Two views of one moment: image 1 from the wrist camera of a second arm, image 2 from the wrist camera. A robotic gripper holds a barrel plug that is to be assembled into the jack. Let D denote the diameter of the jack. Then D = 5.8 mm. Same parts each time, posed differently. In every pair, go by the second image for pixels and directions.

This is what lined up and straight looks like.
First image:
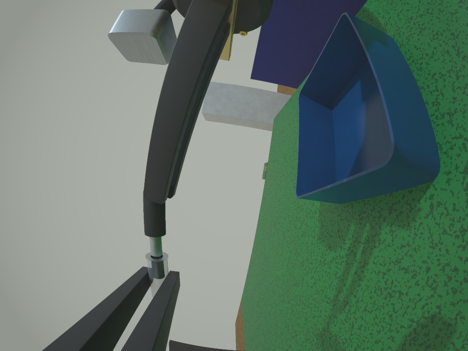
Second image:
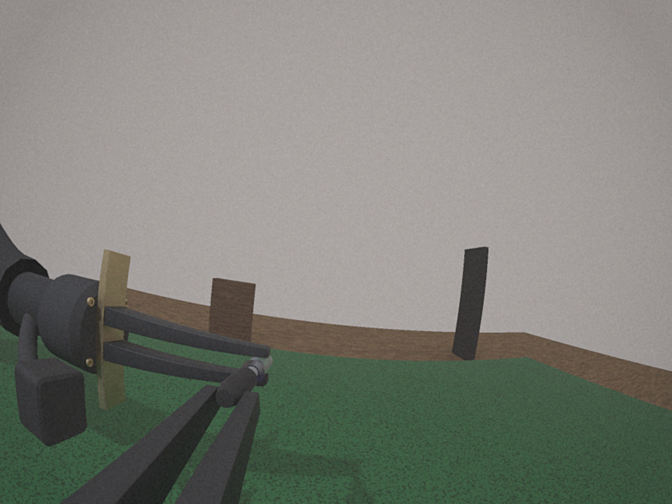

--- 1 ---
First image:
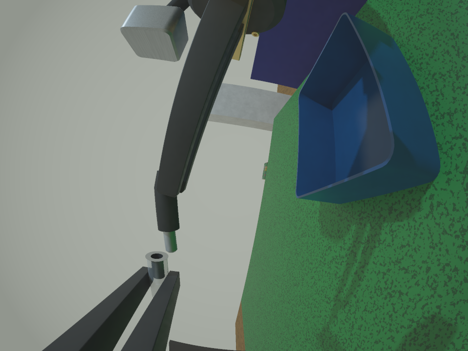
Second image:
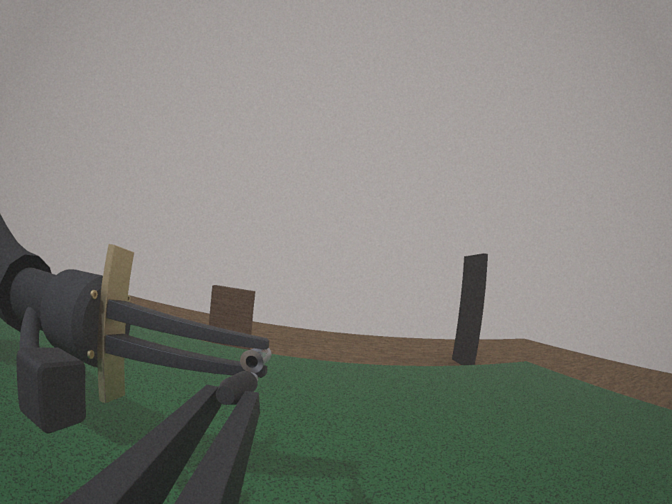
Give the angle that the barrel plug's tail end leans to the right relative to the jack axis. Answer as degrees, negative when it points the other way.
0

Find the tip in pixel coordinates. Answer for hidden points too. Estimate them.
(252, 378)

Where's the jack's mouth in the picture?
(251, 361)

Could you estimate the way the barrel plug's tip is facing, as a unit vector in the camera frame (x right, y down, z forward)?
[-0.05, 0.29, 0.96]

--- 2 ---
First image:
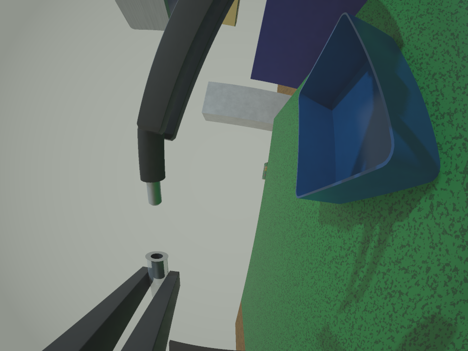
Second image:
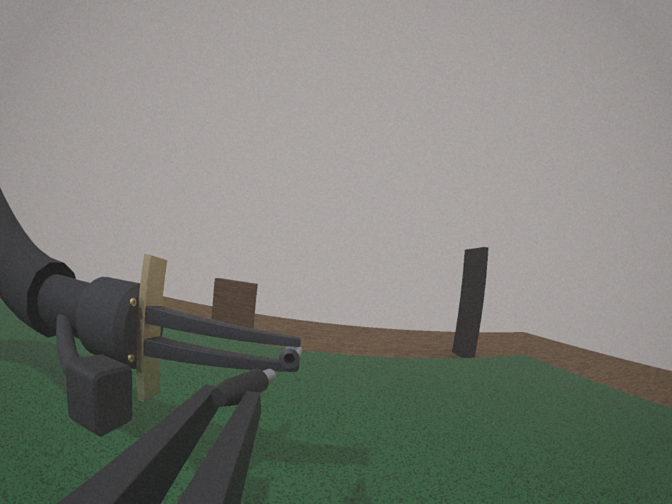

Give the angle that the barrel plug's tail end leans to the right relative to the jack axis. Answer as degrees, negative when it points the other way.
-18

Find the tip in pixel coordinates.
(271, 374)

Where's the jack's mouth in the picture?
(289, 358)

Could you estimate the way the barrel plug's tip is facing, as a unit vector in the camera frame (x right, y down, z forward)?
[0.26, 0.18, 0.95]

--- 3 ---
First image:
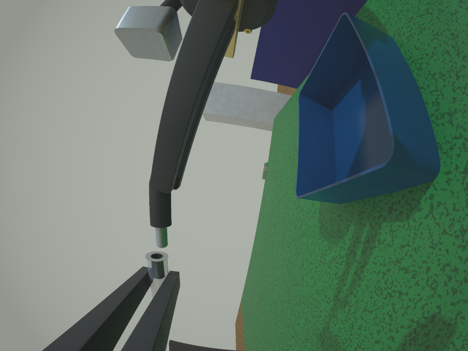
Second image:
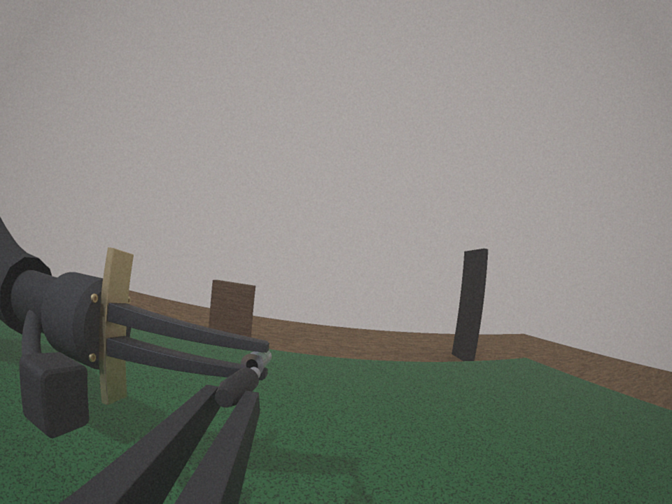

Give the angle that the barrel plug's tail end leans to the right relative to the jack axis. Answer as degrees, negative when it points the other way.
-2

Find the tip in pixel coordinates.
(255, 372)

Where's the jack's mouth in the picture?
(252, 365)

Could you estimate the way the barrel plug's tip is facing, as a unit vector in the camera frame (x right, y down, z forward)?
[-0.01, 0.19, 0.98]
